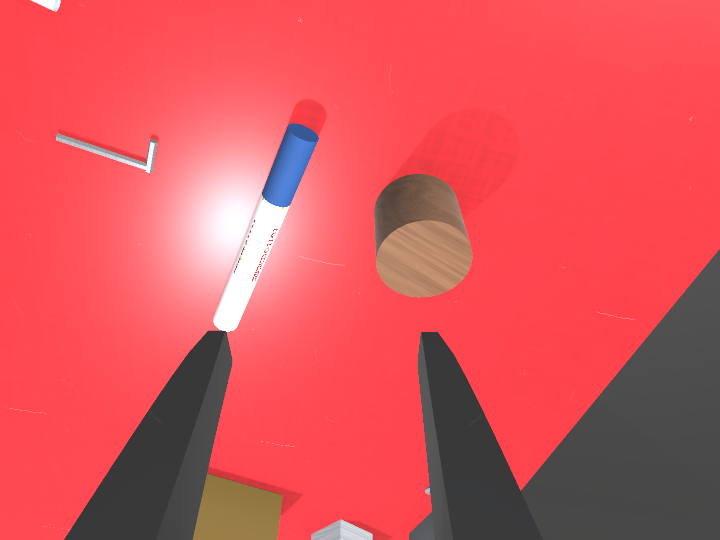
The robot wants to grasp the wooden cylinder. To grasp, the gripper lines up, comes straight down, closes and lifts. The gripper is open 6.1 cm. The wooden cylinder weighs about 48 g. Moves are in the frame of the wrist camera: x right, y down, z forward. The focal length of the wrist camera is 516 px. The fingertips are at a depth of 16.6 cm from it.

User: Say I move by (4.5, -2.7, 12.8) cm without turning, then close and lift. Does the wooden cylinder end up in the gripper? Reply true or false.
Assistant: false

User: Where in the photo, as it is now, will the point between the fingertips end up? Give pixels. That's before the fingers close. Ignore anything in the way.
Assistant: (419, 264)
